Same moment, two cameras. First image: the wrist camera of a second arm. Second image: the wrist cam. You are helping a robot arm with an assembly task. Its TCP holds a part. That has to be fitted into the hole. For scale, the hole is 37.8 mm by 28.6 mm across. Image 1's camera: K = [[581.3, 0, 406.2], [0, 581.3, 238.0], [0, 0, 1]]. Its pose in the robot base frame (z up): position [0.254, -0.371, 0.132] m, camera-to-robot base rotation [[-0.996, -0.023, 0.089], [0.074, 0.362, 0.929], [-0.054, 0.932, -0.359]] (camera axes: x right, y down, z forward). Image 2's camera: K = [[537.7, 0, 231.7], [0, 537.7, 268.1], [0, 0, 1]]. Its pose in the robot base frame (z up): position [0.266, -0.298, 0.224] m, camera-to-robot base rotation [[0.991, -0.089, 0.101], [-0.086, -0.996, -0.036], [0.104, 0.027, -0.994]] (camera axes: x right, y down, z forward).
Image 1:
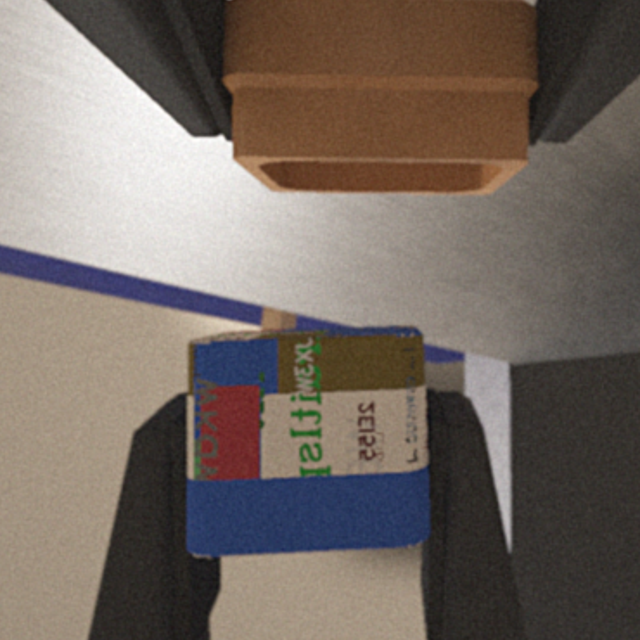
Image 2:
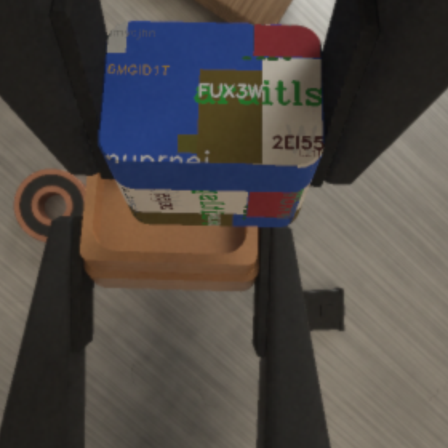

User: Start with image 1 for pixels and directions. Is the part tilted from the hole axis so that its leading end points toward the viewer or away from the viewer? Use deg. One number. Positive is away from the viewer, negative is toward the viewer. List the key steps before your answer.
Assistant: If it were straight, the part would be seen about 95° from end-on
It's seen about 93° from end-on
Its tail end leans 95 - 93 = 2° toward the viewer, so its leading end points away from the viewer
Answer: 2
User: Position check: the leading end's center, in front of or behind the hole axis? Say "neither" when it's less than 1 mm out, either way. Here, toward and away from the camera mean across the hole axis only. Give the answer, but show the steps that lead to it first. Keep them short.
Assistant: Image 1: leading end at [314, 332], hole at [381, 179]
Image 2: leading end at [215, 169], hole at [171, 197]
Let g be the gap along the axis, d the offset away from image 1's camera, and s the offset to the right in image 1
s ≈ -10.8 mm
In image 1 it looks 24.3 mm out along the axis: 0.98 g + 0.17 d + 0.01 s = 24.3
In image 2 it looks 4.5 mm out along the axis: 0.39 g + 0.89 d + 0.22 s = 4.5
Solving: g = 25.5 mm, d = -3.5 mm
Answer: in front
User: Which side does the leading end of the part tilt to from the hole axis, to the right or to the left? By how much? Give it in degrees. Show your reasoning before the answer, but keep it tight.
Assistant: Leading end at [314, 332]
20 mm back along its center line: [316, 462]
If it were straight, that would be at [312, 461]
The difference has a component of 4.1 px to the right
At about 6.48 px/mm, that's 4.1 / 6.48 = 0.6 mm
Its tail end leans asin(0.6 / 20) = 2° that way, so its leading end points to the left
Answer: left, 2°
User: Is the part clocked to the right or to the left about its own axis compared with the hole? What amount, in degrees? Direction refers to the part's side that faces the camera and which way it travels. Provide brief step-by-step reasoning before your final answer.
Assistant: Across its leading end, its midline runs from [206, 335] to [419, 328]
Matched to the hole, that would run from [206, 335] to [419, 328]
So it's rolled about 0°
Answer: 0°
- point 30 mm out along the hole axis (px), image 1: [380, 358]
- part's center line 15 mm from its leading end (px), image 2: [214, 133]
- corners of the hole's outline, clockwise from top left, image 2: [100, 143], [247, 148], [246, 254], [90, 250]
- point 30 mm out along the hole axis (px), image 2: [162, 137]
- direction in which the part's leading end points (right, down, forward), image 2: [-0.01, 0.24, 0.97]
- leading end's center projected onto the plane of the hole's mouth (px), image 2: [213, 214]
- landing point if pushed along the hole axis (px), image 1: [316, 174]
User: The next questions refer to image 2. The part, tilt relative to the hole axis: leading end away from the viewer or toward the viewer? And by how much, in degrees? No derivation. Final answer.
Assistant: away, 1°
